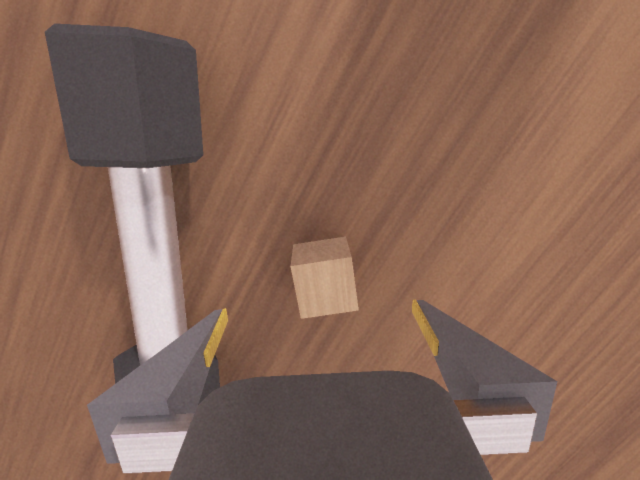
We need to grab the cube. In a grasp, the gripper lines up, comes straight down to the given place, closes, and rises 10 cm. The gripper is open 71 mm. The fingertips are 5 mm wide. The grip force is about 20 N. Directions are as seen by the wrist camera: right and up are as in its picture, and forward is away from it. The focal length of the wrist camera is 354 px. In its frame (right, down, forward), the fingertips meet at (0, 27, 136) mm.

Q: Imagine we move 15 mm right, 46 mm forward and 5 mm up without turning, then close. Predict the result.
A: It's held firmly, and lifts cleanly.

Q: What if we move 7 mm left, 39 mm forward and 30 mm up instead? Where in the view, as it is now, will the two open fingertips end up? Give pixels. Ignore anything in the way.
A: (234, 237) and (377, 231)

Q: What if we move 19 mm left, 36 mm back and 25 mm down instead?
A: (128, 430) and (379, 417)

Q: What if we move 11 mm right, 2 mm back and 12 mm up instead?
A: (255, 284) and (442, 276)

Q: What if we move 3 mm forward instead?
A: (229, 312) and (409, 304)
